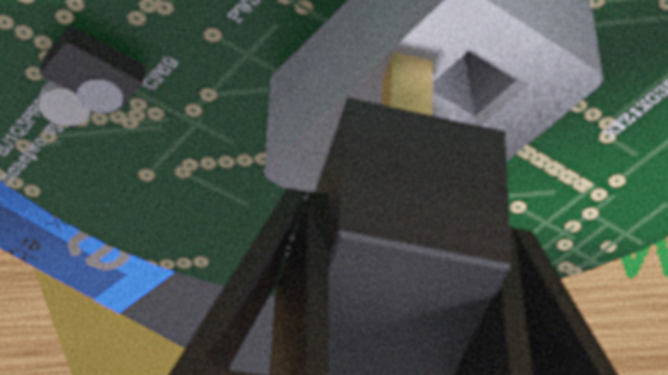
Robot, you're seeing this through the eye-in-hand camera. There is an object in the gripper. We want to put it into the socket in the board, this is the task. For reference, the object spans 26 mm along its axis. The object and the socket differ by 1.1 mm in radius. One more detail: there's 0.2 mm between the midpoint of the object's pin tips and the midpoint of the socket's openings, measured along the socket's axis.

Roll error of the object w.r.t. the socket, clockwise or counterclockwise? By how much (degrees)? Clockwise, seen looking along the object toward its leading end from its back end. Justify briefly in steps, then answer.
Across its leading end, its midline runs from (369, 114) to (408, 123)
Matched to the socket, that would run from (373, 109) to (404, 128)
So it's rolled about 23° counterclockwise
So: 23° counterclockwise
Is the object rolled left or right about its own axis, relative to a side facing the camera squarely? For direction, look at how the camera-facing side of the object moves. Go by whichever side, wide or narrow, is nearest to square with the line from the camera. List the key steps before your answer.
Across its leading end, its midline runs from (369, 114) to (408, 123)
Square to the camera, that would run from (368, 118) to (409, 119)
So it's rolled about 14° right
So: Right
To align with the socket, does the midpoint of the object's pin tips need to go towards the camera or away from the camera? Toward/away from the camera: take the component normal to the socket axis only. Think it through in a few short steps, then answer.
Leading end at (389, 118), socket at (428, 127)
Gap along the axis ≈ 0.2 mm
Pushed straight in, it lands at (388, 117)
Its miss has a component of 11.5 px towards the camera
Scale that way ≈ 7.95 px/mm
Offset = 11.5 / 7.95 = 1.4 mm
So: Away
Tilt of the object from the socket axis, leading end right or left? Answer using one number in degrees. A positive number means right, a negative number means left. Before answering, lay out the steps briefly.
Leading end at (389, 118)
20 mm back along its center line: (383, 291)
If it were straight, that would be at (391, 291)
The difference has a component of 8.0 px left
At about 12.39 px/mm, that's 8.0 / 12.39 = 0.6 mm
Its back end leans asin(0.6 / 20) = 2° that way, so its leading end points right
So: 2
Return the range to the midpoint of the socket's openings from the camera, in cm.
13.9 cm
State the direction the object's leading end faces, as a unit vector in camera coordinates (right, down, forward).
[0.02, -0.72, 0.69]
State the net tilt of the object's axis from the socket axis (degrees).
2
